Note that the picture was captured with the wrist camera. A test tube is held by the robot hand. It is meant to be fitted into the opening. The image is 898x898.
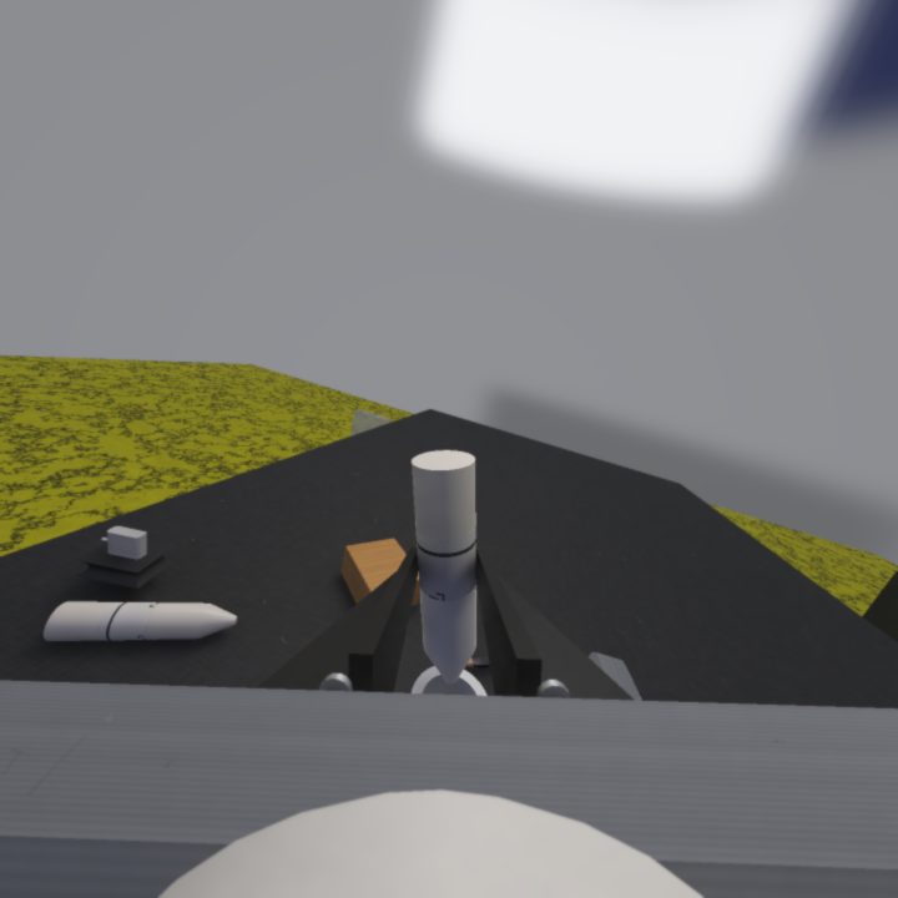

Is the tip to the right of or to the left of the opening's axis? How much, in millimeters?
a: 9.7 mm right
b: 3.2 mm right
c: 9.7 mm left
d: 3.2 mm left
d

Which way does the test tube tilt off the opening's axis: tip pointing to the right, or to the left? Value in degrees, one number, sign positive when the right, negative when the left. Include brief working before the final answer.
Tip at [451, 677]
50 mm back along its center line: [448, 590]
If it were straight, that would be at [474, 593]
The difference has a component of 26.5 px to the left
At about 2.33 px/mm, that's 26.5 / 2.33 = 11.4 mm
Its back end leans asin(11.4 / 50) = 13° that way, so its tip points to the right
So: 13

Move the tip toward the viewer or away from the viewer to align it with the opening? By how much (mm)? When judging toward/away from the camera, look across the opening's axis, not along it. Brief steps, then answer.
Tip at [451, 677], opening at [451, 704]
Gap along the axis ≈ 0.8 mm
Pushed straight in, it lands at [450, 679]
Its miss has a component of 22.7 px away from the viewer
Scale that way ≈ 2.1 px/mm
Offset = 22.7 / 2.1 = 10.8 mm
So: toward, 10.8 mm

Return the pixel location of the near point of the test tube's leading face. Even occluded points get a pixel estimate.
[449, 683]

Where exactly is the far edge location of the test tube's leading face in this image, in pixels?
[452, 672]

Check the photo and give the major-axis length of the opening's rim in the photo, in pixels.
68 px

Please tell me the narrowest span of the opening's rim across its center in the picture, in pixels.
57 px

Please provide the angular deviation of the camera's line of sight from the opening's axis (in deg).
36°
